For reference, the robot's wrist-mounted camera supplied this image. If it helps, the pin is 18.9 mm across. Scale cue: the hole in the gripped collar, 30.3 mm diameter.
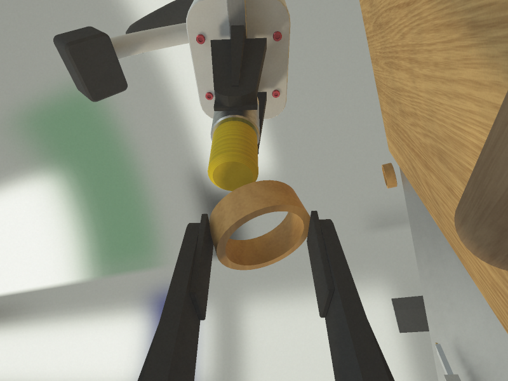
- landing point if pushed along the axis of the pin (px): (254, 204)
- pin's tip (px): (232, 177)
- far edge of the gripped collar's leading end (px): (253, 242)
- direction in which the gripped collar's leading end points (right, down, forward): [-0.32, -0.67, 0.67]
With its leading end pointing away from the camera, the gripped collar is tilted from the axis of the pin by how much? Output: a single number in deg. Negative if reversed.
1
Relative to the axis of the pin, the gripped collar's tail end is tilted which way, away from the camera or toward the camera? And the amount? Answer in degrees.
toward, 1°
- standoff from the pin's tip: 5.7 mm
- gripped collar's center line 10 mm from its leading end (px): (263, 234)
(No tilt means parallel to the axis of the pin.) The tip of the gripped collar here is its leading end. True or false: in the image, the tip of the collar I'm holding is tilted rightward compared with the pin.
False
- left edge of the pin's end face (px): (212, 176)
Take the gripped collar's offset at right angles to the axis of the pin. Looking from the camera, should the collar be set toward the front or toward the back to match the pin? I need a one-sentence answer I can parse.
It should be set toward the front.
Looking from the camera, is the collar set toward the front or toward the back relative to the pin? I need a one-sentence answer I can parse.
It is set toward the back.
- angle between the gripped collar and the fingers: 18°
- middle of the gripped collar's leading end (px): (254, 215)
